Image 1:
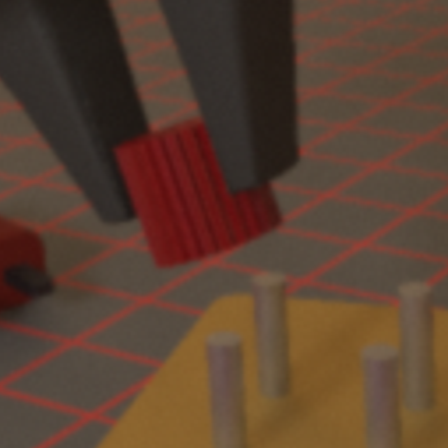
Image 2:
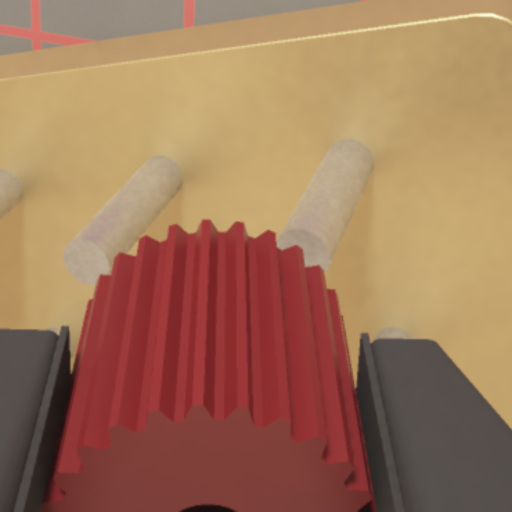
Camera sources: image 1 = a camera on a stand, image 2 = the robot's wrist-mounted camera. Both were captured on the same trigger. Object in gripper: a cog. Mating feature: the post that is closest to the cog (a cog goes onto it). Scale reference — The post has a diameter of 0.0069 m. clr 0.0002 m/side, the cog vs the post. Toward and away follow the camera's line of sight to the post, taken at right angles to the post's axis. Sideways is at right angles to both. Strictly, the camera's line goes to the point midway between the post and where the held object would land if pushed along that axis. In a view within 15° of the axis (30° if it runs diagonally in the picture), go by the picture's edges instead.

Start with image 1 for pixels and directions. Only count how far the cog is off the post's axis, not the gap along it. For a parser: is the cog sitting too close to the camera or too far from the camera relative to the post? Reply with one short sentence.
It is too close to the camera.
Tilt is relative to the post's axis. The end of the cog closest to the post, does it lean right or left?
It leans right.
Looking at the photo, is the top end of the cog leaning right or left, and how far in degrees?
Left, 16°
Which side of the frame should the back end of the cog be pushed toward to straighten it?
Right
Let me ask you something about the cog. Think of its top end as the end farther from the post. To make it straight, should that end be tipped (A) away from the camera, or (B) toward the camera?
B
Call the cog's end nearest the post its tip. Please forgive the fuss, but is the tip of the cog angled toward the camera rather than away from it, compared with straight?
Yes
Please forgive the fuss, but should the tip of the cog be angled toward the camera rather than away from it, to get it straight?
No
